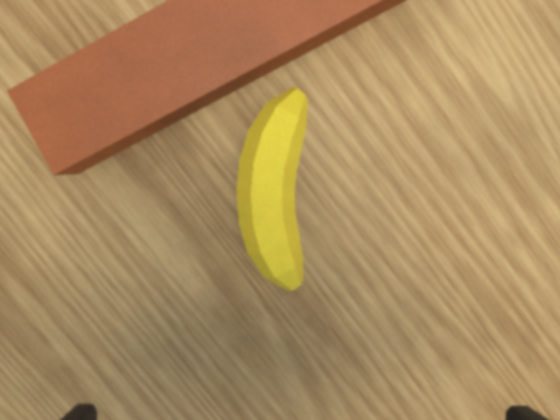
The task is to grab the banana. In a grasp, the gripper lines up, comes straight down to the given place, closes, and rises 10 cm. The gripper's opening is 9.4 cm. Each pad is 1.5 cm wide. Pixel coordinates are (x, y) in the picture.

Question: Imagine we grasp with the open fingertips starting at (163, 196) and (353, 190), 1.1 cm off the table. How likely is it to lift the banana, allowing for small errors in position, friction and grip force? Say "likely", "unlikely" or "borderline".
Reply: borderline
